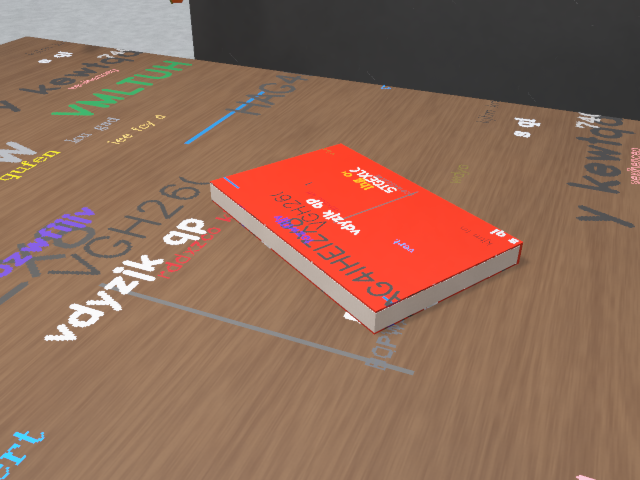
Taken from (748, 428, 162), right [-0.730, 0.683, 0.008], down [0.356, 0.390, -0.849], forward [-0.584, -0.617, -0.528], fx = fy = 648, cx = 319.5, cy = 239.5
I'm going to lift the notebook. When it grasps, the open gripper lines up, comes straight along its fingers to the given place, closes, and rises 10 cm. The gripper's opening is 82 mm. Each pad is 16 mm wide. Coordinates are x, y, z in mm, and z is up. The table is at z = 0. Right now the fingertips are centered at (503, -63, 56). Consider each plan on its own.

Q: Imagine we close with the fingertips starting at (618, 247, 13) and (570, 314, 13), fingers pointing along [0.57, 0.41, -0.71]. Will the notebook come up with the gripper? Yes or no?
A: No

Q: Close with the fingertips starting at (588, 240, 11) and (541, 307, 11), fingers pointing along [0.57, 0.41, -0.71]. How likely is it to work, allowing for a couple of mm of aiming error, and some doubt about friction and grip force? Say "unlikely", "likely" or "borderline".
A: unlikely
